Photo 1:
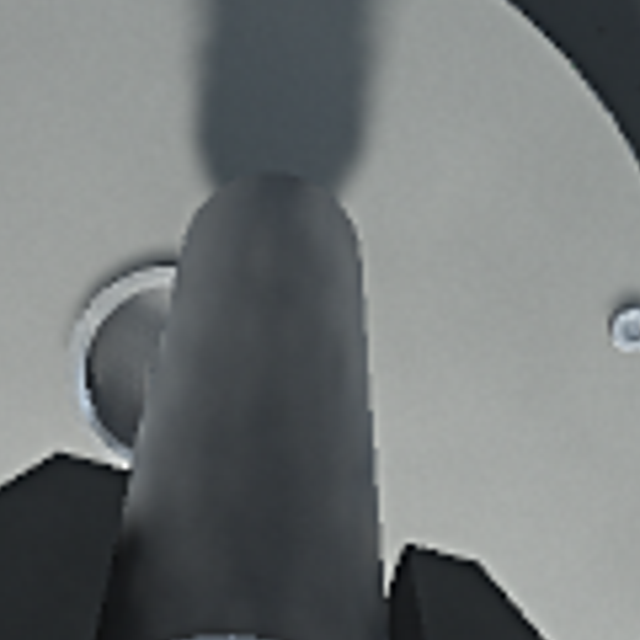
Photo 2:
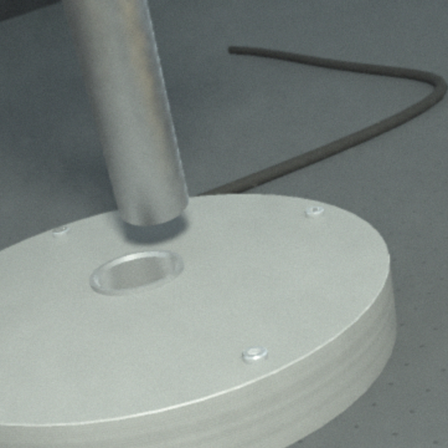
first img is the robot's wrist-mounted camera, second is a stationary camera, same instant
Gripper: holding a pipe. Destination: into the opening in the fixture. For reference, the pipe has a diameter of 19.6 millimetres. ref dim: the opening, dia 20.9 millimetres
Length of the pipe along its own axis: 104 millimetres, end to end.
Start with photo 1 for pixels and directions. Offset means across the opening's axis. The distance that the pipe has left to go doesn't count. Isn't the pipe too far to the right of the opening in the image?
Yes
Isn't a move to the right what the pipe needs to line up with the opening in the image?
No
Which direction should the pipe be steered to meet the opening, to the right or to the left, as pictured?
It should be steered to the left.
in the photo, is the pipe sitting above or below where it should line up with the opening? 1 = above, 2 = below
1
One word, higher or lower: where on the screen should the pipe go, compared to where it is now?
lower
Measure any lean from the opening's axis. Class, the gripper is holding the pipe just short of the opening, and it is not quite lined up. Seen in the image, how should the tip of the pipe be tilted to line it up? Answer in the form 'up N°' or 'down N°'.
down 13°
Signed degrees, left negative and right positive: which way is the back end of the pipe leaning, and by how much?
-3°
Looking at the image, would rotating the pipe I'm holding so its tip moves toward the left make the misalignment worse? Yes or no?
No
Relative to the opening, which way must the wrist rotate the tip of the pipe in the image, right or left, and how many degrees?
Left, 3 degrees
